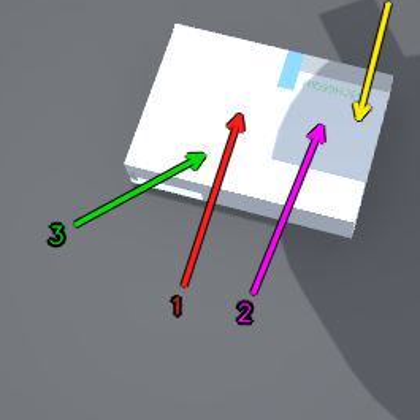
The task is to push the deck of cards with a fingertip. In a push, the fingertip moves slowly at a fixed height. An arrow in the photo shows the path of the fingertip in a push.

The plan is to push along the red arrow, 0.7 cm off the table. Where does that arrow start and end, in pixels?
From (184, 285) to (239, 116)

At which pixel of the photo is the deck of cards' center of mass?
(262, 129)

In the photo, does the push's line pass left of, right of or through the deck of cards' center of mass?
Left of it

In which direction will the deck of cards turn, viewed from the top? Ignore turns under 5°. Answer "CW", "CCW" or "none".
CW
